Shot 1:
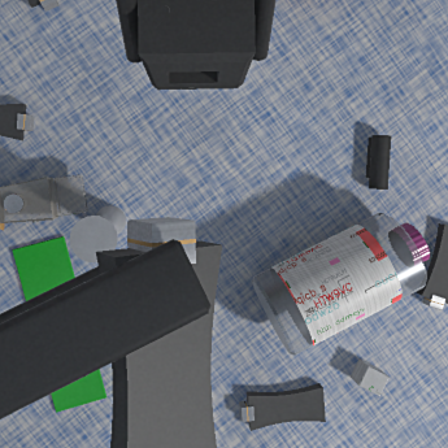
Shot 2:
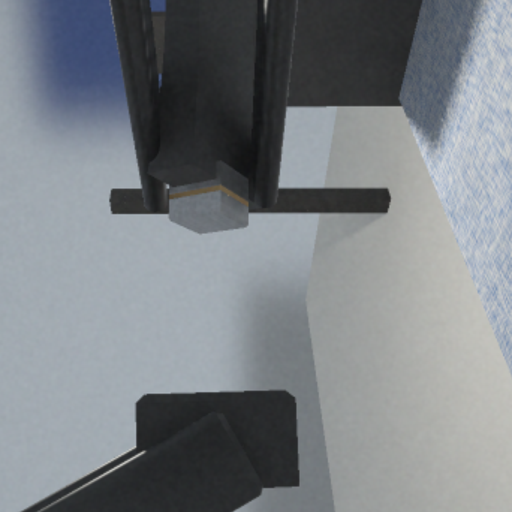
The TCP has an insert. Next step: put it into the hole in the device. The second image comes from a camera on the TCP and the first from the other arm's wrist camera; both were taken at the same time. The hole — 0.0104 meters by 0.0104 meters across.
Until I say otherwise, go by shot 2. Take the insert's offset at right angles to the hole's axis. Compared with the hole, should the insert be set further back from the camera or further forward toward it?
Further back
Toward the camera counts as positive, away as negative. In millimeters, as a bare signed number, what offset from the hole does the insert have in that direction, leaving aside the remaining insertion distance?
7
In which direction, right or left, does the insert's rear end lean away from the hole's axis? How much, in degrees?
2.6 degrees right
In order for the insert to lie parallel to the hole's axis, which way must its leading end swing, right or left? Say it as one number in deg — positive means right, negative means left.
2.6
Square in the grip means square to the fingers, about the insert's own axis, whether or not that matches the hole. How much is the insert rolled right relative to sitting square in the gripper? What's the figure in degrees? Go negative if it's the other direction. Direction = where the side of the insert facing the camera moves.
-29.4
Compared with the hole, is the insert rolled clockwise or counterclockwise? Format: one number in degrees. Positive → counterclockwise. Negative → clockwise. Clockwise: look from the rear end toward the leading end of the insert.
-35.0
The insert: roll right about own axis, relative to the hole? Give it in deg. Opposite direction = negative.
-35.0
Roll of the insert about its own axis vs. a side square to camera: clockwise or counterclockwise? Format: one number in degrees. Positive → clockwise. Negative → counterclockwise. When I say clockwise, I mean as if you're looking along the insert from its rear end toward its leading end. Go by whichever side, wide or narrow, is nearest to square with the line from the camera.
30.3
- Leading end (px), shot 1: (160,220)
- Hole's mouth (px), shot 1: (193,77)
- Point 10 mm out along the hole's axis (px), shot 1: (194,126)
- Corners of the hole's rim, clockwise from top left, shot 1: (166,72), (219,71), (217,82), (169,83)
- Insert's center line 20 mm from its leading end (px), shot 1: (162,317)
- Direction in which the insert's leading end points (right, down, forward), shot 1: [-0.01, -1.00, -0.02]
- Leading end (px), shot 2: (209,224)
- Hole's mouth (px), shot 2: (211,392)
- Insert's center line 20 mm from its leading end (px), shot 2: (210,113)
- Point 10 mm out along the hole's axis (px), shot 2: (209,337)
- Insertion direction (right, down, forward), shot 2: [0.03, 1.00, -0.09]
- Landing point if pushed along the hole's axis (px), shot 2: (214,392)
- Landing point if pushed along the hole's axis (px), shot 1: (158,78)
